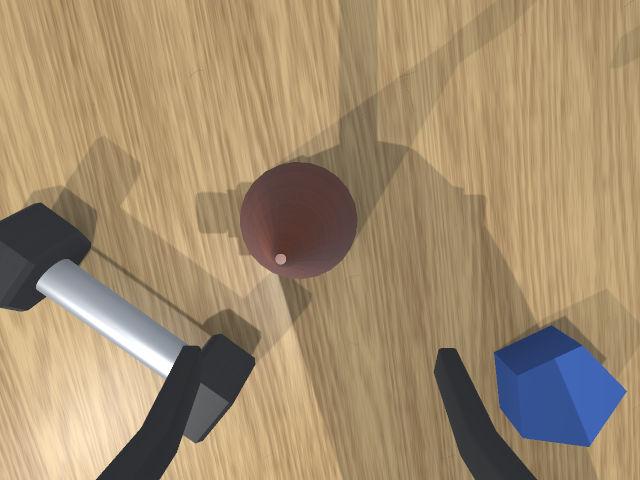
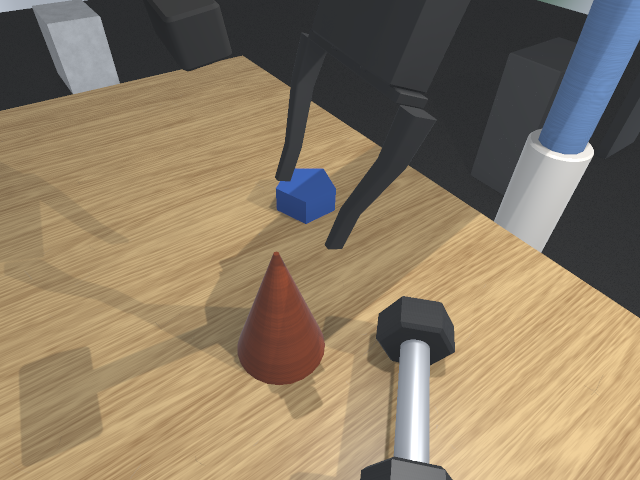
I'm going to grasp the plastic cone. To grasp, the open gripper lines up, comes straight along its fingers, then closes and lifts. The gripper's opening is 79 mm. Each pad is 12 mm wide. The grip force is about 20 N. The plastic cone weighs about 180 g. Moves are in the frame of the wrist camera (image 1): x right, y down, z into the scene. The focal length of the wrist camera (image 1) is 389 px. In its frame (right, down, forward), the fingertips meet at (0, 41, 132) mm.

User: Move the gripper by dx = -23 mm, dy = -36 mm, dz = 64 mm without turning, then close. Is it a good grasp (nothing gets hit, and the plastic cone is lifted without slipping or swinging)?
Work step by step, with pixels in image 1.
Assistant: Open fingertips: (196, 248) and (353, 249)
Their height above the table: 66 mm
Way in: clear.
The fingers overlap it by 26 mm from their tips.
Width at the pads: 35 mm
Once gripped, the pads press on it about 20° from head-on.
Weight: about 180 g
Center of mass: (295, 228)
The pads can hold that.
Answer: Yes
